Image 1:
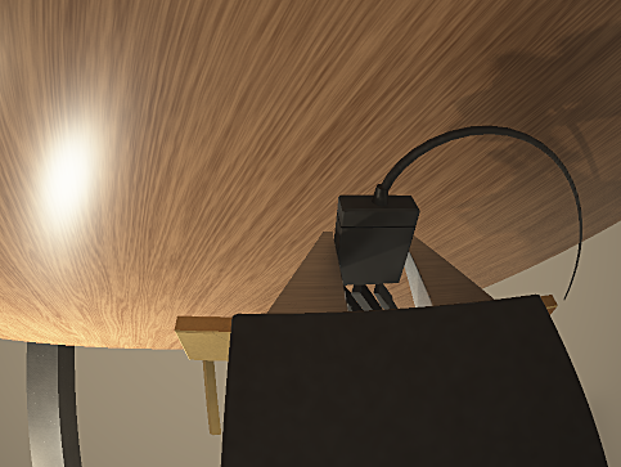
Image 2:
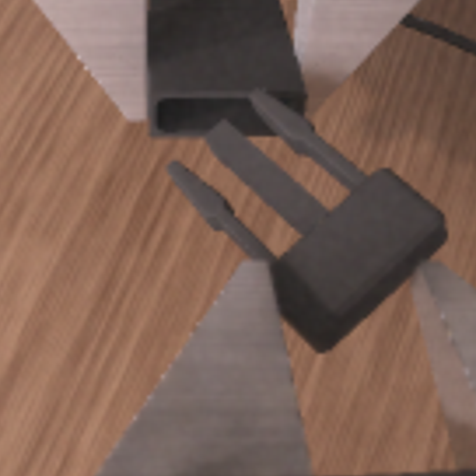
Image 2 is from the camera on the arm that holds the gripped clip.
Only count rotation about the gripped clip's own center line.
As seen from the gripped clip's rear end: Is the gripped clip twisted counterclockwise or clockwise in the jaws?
counterclockwise

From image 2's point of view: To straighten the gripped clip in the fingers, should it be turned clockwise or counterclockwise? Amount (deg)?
27° clockwise
